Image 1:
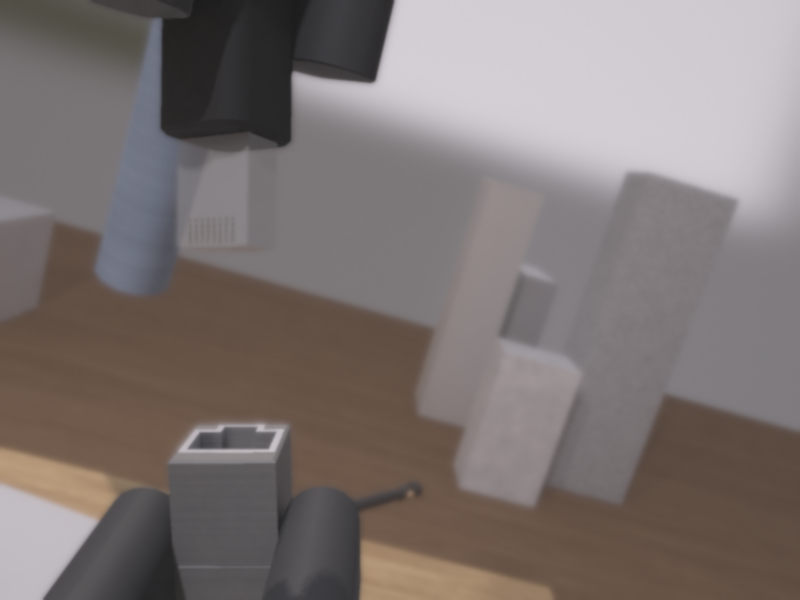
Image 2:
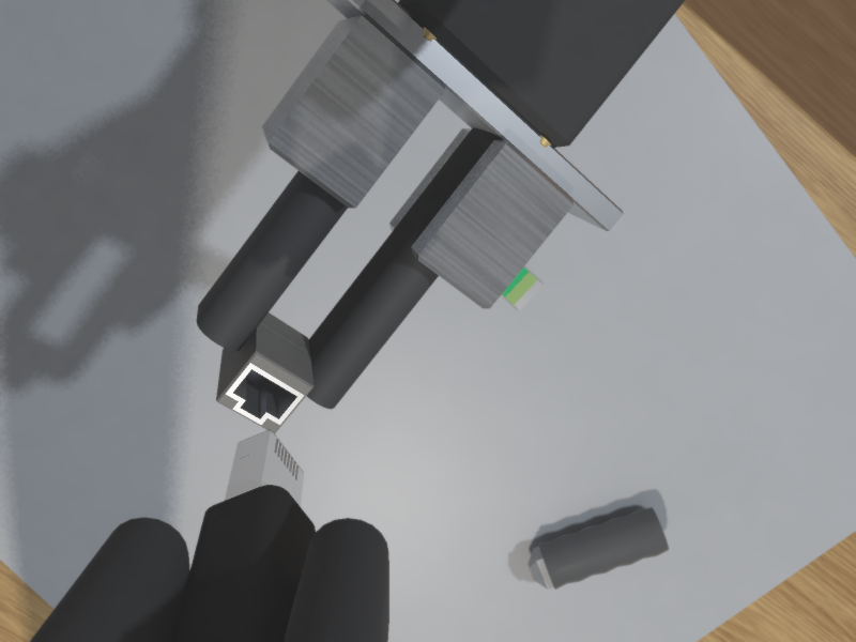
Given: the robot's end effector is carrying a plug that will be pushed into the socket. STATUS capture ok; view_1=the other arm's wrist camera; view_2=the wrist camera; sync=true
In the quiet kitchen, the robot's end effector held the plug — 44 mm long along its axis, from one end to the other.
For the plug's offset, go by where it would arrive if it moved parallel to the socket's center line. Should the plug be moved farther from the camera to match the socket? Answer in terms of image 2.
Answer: Yes

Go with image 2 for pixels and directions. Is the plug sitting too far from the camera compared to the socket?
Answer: No

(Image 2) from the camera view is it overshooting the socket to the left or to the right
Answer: to the right

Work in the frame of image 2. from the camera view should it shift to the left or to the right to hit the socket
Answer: to the left

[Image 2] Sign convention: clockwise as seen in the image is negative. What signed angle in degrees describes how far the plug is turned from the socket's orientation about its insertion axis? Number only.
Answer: -24

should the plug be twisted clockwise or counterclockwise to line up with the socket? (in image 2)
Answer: counterclockwise

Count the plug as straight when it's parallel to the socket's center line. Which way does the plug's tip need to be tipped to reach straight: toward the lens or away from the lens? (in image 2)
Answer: Away from the lens, by 8°.

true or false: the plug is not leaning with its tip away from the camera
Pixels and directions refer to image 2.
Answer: true

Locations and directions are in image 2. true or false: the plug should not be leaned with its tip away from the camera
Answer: false

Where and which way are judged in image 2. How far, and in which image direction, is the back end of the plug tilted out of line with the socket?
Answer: 7° to the left

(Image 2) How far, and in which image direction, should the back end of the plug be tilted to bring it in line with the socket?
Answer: 7° to the right

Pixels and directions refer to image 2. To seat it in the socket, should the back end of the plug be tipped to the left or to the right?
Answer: right
